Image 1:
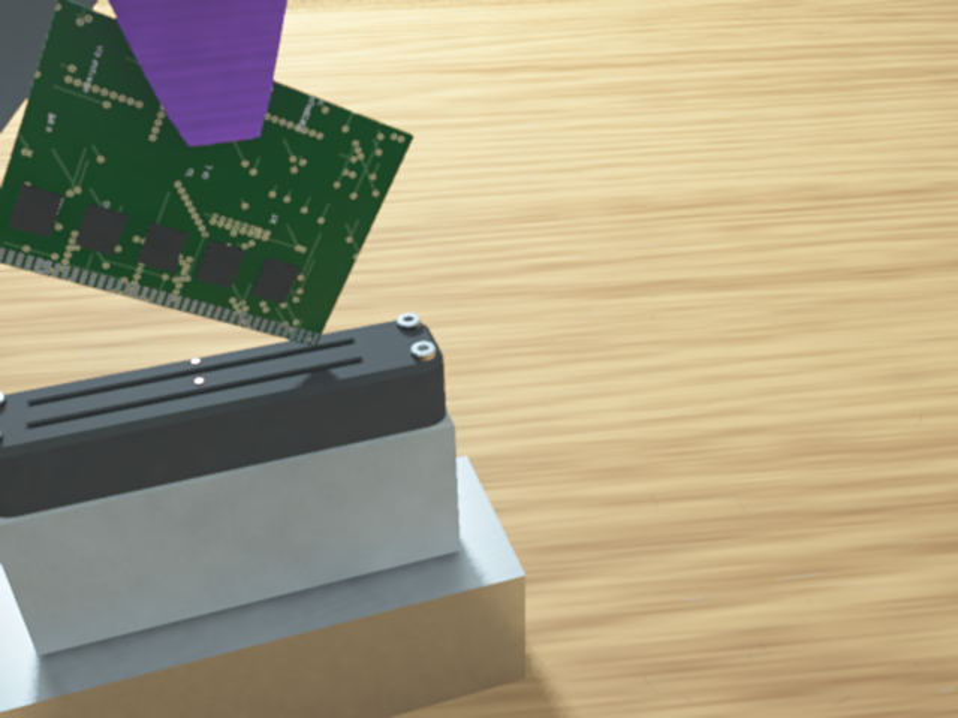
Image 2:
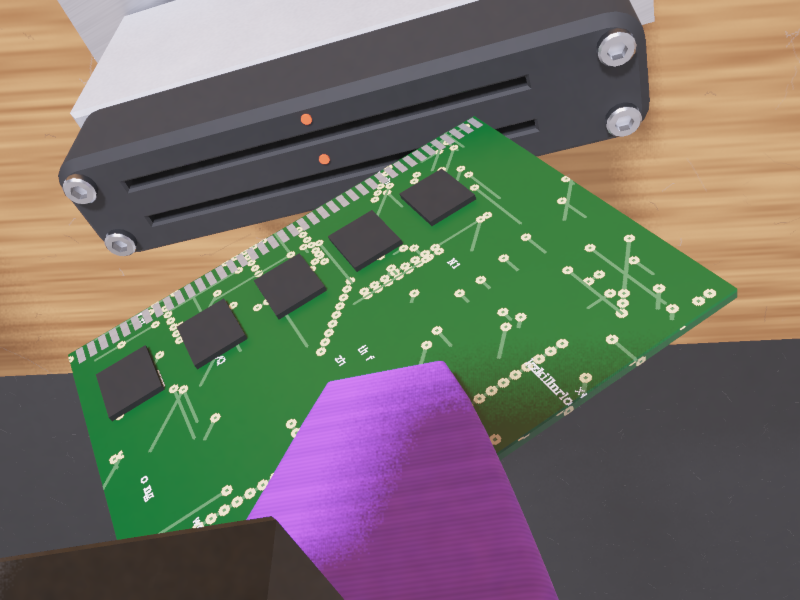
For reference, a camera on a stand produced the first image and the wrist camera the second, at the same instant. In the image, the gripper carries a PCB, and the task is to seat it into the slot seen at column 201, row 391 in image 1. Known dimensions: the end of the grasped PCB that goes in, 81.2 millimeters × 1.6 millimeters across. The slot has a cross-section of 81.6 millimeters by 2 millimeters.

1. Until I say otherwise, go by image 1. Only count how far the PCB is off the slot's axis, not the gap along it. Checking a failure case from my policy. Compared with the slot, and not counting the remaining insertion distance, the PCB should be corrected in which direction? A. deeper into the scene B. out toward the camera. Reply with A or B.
B

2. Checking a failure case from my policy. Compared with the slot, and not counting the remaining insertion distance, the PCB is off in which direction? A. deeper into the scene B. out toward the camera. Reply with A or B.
A

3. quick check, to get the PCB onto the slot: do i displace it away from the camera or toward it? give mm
toward the camera, 6.8 mm

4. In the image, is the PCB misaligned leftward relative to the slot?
Yes

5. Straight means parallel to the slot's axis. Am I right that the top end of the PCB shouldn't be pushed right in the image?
Yes

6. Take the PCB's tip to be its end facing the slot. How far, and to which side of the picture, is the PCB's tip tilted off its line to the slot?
29° to the left
